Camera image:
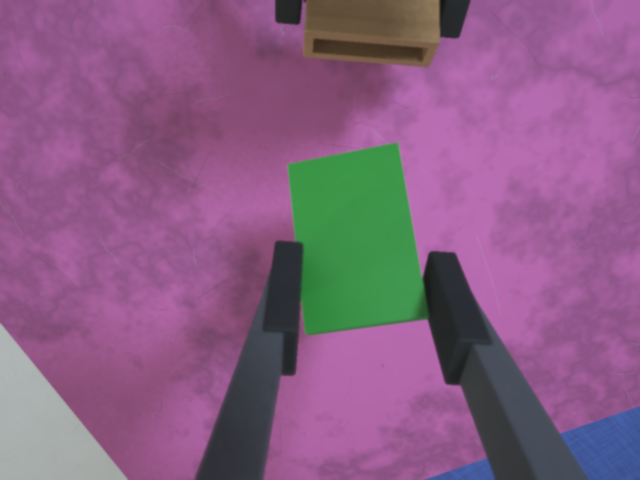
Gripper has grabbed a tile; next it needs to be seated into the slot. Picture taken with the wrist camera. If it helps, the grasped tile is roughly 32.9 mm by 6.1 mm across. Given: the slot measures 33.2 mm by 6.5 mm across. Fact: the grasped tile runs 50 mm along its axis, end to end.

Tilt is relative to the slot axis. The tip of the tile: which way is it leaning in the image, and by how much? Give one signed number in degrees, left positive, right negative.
10°
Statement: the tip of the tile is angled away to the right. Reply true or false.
false
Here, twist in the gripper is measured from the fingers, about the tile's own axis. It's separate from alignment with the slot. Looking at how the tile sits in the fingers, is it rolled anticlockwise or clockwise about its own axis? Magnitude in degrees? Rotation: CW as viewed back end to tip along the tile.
15° anticlockwise
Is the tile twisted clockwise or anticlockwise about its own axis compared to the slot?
anticlockwise
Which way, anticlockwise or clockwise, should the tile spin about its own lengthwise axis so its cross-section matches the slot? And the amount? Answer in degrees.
15° clockwise
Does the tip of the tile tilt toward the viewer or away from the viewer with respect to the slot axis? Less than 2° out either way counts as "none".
none
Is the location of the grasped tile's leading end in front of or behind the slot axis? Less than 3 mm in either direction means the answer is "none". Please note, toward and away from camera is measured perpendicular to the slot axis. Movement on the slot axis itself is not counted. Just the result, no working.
behind
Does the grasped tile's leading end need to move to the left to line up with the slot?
no
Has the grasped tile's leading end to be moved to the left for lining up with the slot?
no
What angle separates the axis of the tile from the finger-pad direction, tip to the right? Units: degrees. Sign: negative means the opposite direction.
-9
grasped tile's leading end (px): (343, 157)
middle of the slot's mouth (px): (369, 50)
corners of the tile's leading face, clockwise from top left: (287, 163), (398, 141), (399, 150), (292, 171)
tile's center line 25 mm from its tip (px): (354, 237)
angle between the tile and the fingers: 41°
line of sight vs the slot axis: 53°
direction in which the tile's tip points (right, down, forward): [-0.11, -0.95, 0.29]
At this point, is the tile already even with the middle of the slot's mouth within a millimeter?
no
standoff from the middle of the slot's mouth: 29.7 mm
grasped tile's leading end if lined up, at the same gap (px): (366, 142)
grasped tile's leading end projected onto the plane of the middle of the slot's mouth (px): (347, 70)
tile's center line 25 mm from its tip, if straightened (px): (339, 238)
